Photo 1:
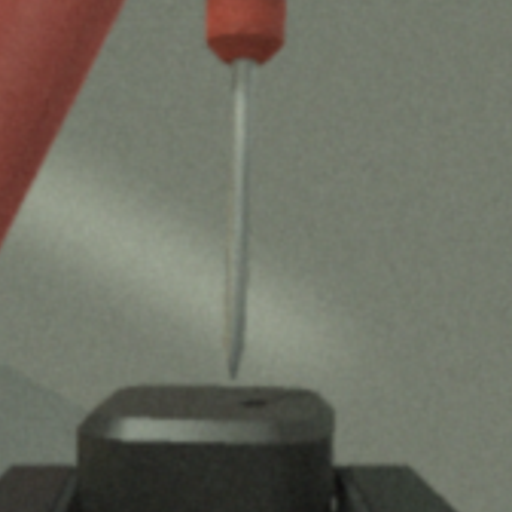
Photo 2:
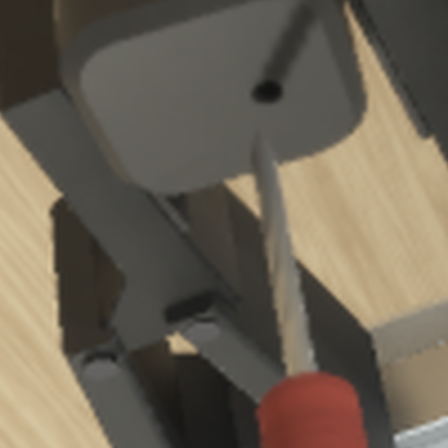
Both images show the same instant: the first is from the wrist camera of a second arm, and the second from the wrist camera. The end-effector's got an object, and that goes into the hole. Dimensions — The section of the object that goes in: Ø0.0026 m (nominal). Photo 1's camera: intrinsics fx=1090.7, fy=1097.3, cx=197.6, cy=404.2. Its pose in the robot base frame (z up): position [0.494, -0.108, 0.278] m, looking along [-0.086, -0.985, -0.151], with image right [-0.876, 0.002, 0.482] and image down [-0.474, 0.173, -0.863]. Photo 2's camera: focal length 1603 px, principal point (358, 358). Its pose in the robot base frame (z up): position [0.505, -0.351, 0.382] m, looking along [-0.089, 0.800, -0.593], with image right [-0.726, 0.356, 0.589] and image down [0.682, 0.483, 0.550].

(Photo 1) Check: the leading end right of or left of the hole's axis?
Left
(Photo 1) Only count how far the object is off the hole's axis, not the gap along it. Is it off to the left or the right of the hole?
left
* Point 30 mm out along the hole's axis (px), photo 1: (254, 138)
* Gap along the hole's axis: 3 mm
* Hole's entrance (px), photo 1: (251, 403)
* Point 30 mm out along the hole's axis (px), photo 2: (310, 322)
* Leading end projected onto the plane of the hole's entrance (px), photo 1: (232, 406)
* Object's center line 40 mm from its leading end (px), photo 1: (245, 22)
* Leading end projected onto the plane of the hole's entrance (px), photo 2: (254, 111)
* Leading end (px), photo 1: (233, 380)
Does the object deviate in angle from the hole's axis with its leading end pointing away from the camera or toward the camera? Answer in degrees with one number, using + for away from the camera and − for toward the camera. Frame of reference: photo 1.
-6
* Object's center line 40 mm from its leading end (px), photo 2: (311, 427)
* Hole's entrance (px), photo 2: (267, 93)
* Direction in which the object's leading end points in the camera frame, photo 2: [-0.16, -0.74, 0.65]
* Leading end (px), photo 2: (258, 132)
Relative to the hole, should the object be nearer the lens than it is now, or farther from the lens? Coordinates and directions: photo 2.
Nearer
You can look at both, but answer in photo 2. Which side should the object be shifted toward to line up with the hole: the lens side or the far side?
the lens side
